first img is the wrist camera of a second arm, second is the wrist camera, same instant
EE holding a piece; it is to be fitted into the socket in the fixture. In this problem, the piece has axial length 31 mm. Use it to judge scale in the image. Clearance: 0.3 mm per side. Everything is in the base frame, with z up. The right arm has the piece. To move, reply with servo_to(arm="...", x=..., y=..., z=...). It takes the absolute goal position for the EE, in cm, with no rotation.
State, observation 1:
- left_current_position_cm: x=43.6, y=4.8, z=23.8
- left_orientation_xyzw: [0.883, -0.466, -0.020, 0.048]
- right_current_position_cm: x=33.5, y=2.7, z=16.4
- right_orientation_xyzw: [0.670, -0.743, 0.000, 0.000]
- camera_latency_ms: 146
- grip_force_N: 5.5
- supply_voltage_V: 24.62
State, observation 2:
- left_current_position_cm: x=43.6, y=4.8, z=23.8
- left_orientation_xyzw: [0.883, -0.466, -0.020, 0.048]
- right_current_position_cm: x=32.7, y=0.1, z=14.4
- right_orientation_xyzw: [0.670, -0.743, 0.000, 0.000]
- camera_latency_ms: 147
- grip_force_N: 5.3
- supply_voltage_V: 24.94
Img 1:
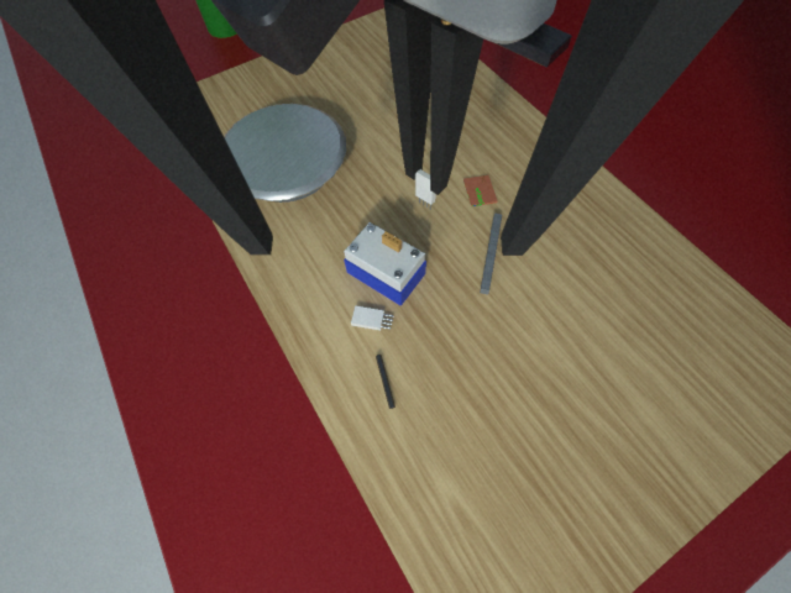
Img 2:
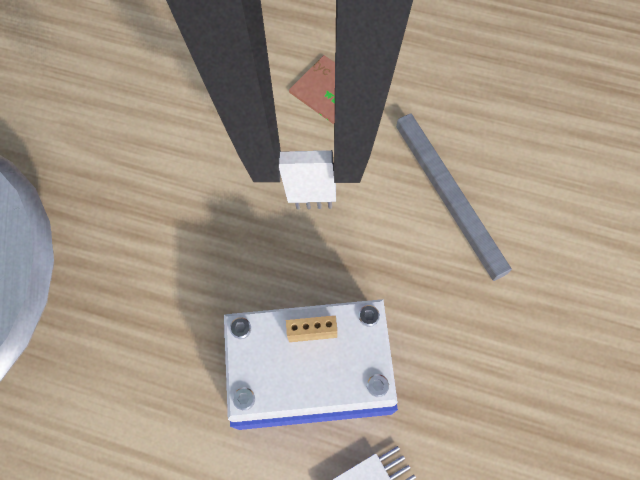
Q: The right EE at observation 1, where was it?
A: x=33.5, y=2.7, z=16.4
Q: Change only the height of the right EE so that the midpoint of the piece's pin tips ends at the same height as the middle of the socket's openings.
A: servo_to(arm="right", x=32.7, y=0.1, z=14.4)
